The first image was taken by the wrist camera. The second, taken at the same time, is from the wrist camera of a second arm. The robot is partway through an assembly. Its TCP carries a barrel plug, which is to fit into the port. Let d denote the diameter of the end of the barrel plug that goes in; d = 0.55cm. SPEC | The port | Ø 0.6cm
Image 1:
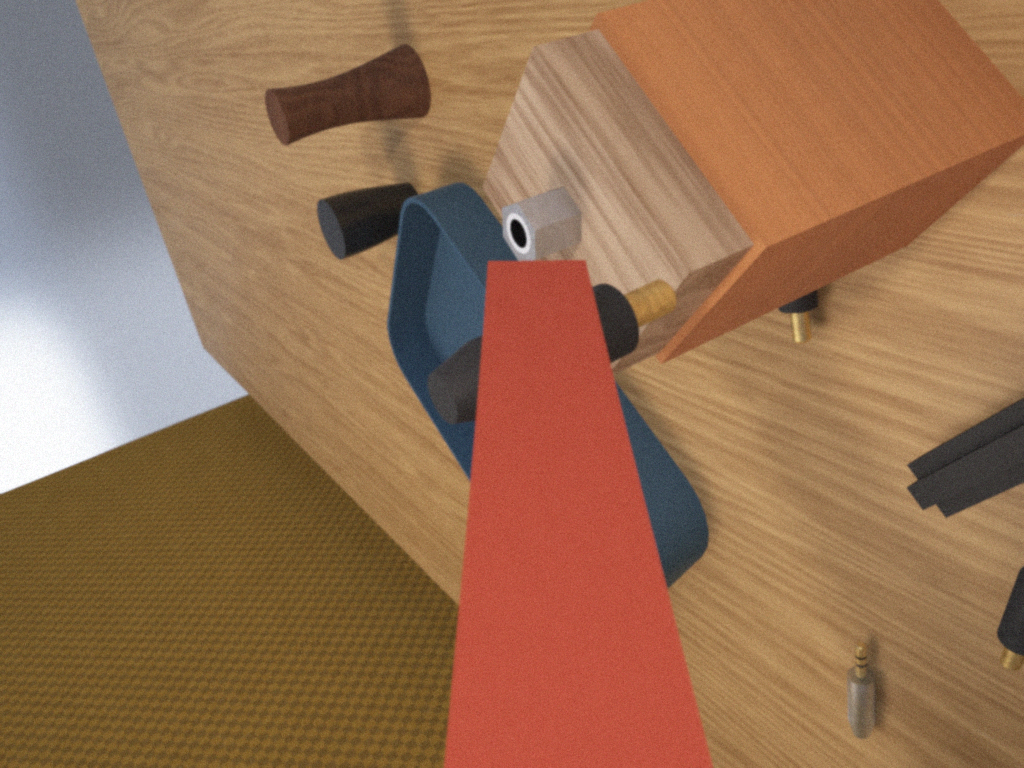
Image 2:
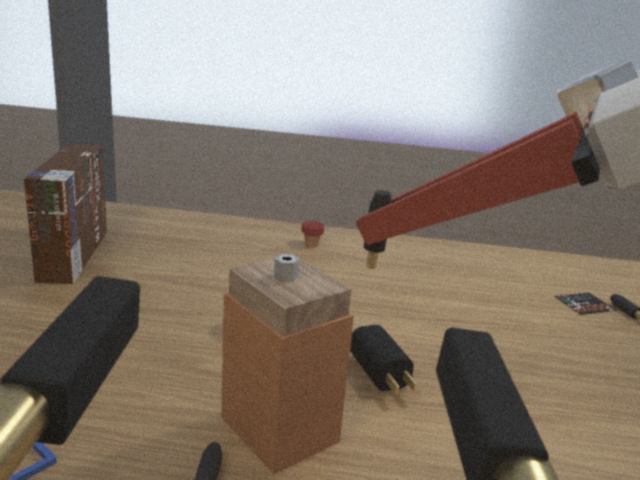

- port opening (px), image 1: (518, 233)
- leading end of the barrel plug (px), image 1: (667, 294)
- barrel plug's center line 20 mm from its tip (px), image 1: (566, 341)
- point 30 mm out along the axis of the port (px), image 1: (380, 284)
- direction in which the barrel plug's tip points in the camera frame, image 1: [0.81, -0.38, 0.45]
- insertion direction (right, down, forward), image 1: [0.83, -0.37, 0.41]
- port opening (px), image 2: (287, 258)
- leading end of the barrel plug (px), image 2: (371, 267)
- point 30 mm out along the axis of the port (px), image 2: (290, 204)
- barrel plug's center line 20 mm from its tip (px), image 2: (376, 232)
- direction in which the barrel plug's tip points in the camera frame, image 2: [-0.11, 0.92, 0.37]
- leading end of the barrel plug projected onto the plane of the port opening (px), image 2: (370, 270)
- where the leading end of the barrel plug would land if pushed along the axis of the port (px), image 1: (674, 291)
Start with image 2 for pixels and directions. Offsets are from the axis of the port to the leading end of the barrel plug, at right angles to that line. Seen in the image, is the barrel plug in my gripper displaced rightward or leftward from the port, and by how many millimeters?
Rightward, 44.2 mm
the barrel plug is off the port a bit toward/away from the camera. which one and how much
toward, 5.2 mm
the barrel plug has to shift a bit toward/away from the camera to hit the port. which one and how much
away, 5.2 mm
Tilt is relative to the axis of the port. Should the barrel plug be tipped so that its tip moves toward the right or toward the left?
Its tip should move toward the right.
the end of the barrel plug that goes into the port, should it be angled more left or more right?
right
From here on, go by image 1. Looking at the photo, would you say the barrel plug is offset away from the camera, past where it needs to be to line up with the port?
No
